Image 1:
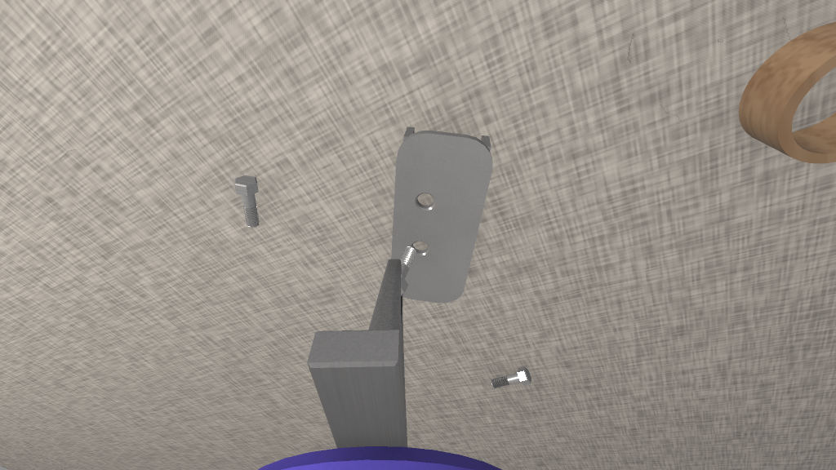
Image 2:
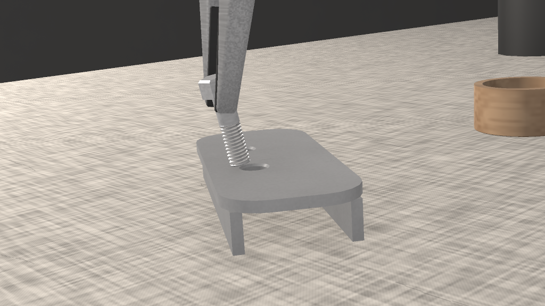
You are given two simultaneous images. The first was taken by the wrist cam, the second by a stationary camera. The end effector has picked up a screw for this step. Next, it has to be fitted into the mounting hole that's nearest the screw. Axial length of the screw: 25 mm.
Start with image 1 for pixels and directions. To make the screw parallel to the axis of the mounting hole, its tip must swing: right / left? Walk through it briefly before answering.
Tip at (410, 251)
10 mm back along its center line: (403, 265)
If it were straight, that would be at (408, 265)
The difference has a component of 4.3 px left
At about 2.3 px/mm, that's 4.3 / 2.3 = 1.9 mm
Its tail end leans asin(1.9 / 10) = 11° that way, so its tip points right
Final answer: left
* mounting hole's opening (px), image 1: (420, 248)
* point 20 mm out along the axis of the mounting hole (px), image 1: (415, 278)
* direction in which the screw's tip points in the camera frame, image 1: [0.30, -0.57, 0.77]
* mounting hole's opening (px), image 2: (254, 166)
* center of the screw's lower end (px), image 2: (240, 163)
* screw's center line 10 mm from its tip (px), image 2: (231, 129)
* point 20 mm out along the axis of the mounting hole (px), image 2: (249, 96)
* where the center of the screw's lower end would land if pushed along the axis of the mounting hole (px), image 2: (240, 169)
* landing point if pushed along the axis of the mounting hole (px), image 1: (411, 248)

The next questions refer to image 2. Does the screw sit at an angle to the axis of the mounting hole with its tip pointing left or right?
right

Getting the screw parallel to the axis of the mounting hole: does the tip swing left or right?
left

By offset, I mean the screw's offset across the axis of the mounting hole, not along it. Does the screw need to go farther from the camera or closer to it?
Farther from the camera, by 1.4 mm.

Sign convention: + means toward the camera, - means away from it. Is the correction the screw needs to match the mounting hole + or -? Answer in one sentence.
The correction is -.
